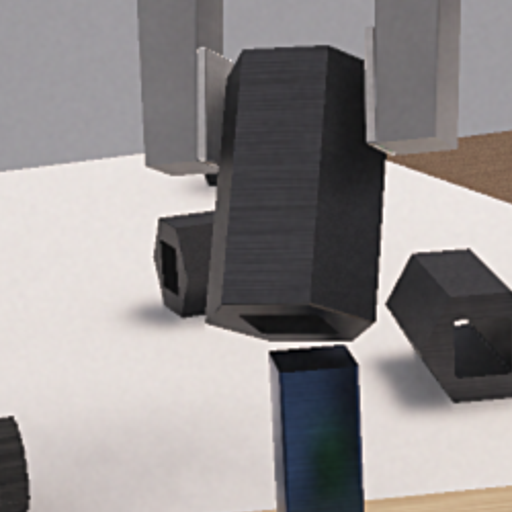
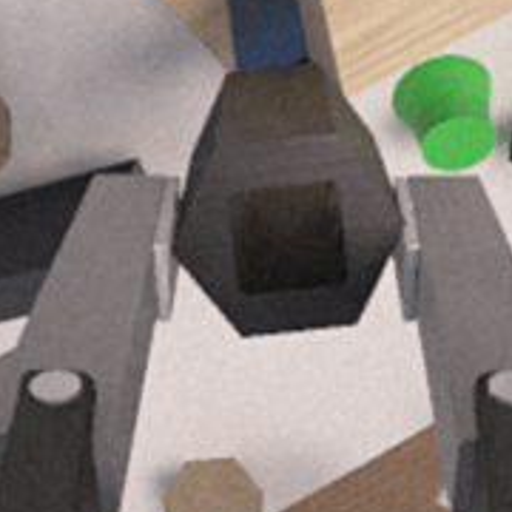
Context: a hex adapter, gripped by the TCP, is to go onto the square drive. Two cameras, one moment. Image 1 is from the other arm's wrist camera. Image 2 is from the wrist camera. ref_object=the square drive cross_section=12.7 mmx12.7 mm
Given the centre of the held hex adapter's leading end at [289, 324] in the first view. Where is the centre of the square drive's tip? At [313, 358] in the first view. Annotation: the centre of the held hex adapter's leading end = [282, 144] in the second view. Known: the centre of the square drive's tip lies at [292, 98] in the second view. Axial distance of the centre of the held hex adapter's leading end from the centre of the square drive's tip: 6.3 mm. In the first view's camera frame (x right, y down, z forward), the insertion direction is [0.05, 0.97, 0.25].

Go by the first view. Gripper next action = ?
Swing the hex adapter's back end 7° left and 30° toward the camera, pivoting on its leading end. Twist it 27° counterclockwise, as seen from its back end. Shift the hex adapter 3.5 mm right and 2.2 mm away from the camera. Then push it straight on.
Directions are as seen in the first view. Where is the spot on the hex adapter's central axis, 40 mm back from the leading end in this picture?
[307, 83]
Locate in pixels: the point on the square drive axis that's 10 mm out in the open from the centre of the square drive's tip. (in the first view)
[310, 297]
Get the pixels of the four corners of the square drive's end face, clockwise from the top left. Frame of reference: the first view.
[267, 350], [345, 343], [360, 366], [279, 373]
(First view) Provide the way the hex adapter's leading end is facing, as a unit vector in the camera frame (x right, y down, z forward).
[-0.07, 0.96, -0.26]
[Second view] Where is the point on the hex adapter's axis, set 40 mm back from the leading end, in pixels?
[287, 235]
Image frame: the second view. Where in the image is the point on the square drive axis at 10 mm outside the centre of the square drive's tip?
[300, 144]
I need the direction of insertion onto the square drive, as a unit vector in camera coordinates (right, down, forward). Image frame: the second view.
[-0.12, -0.67, 0.73]
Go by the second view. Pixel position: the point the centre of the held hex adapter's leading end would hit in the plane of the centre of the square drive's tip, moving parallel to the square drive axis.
[277, 115]
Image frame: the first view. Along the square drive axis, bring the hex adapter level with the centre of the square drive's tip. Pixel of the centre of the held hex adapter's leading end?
[291, 363]
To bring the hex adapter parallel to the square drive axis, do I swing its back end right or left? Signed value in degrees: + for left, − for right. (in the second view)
-1
